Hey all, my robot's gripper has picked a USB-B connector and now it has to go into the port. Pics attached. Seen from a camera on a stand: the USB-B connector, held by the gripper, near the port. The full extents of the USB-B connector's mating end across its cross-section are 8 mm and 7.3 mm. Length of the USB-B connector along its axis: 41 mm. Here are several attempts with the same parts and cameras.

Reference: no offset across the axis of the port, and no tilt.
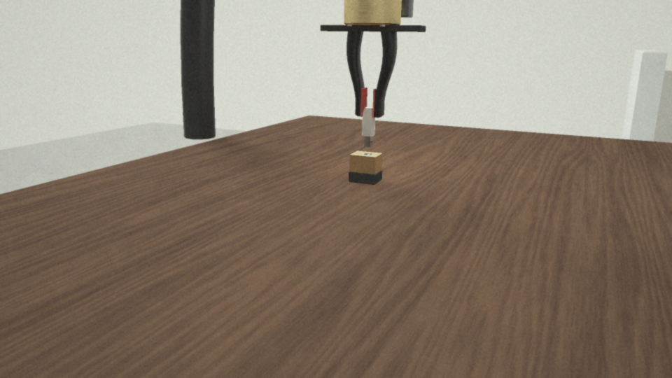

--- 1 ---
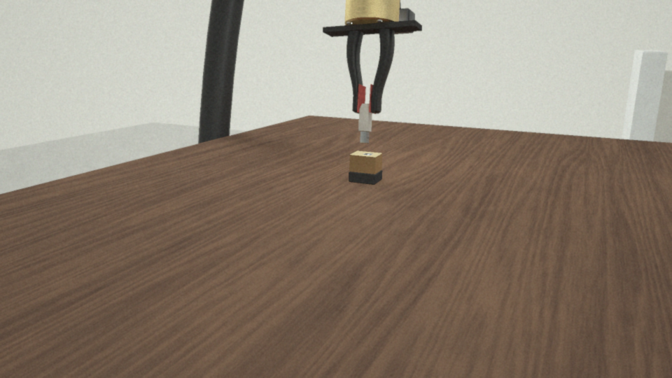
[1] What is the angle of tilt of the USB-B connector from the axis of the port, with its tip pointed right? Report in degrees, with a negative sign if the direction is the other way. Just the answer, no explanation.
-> -2
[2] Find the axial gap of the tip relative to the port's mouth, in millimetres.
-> 11.8 mm

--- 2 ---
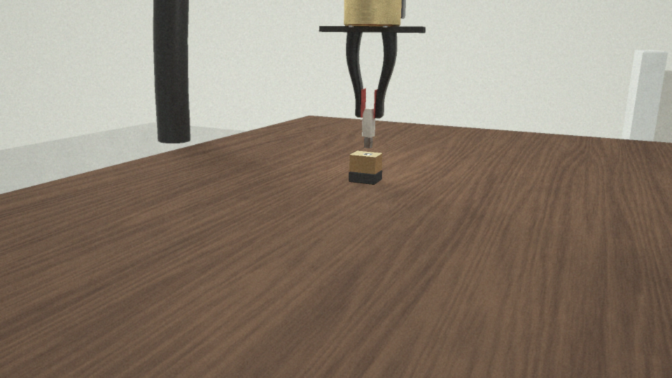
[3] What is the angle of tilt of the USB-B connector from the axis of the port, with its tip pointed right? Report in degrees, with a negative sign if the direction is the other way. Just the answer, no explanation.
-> 0
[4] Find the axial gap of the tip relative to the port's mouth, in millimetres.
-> 7.1 mm

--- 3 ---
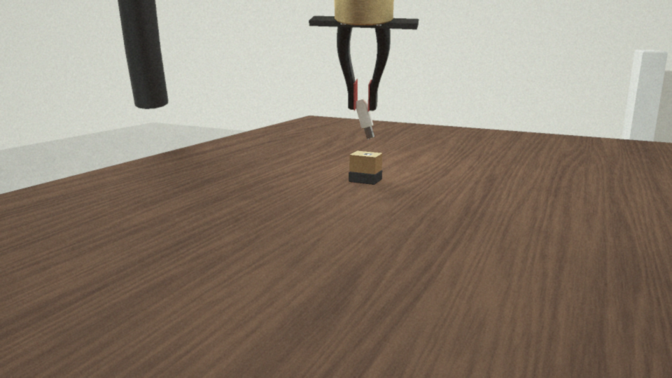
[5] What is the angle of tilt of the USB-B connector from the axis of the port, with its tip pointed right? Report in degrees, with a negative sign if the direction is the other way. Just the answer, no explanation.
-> 17
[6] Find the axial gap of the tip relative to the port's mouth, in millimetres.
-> 17.4 mm

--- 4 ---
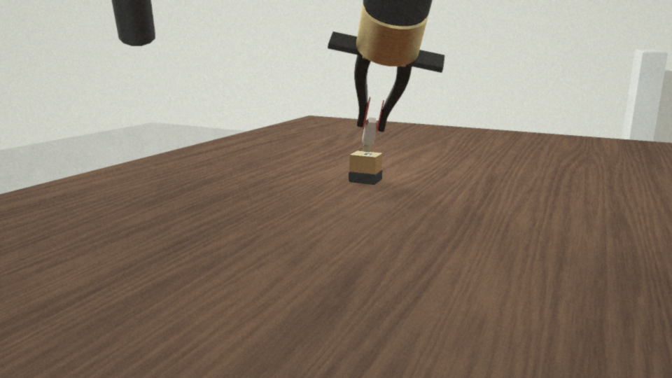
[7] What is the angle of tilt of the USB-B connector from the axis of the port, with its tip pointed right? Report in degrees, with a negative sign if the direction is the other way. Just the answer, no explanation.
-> -8
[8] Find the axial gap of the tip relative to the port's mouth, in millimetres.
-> 4.6 mm

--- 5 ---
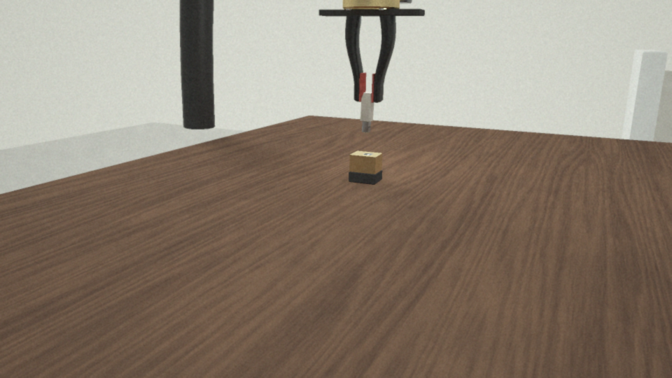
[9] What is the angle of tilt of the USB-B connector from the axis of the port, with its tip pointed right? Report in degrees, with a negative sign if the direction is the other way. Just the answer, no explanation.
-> -2
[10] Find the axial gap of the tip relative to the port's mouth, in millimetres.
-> 23.2 mm

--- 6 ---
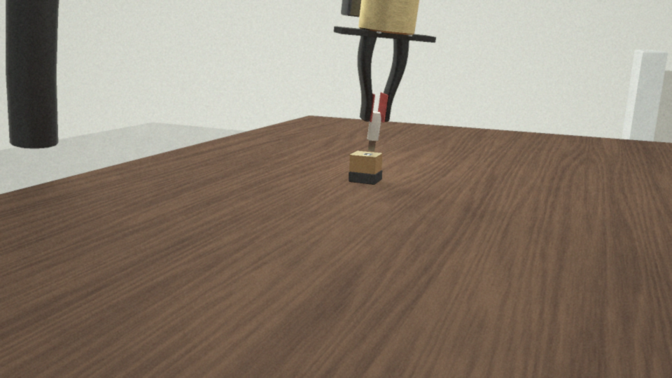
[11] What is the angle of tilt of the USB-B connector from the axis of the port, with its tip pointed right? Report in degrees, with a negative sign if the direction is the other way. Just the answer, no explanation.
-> -6
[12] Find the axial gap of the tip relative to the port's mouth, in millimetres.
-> 2.8 mm

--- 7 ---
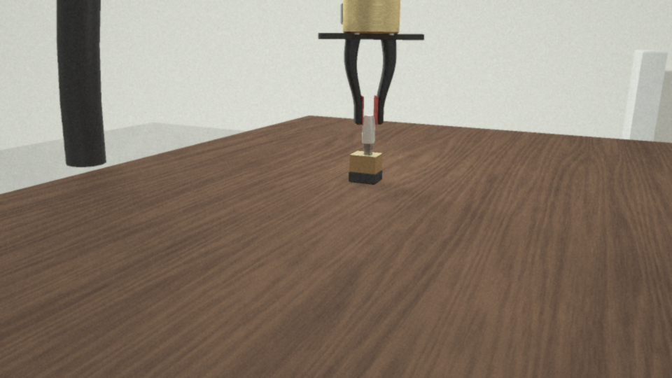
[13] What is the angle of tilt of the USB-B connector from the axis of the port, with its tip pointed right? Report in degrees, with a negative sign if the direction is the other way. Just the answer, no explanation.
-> 0
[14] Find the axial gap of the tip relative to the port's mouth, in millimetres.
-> 0.1 mm
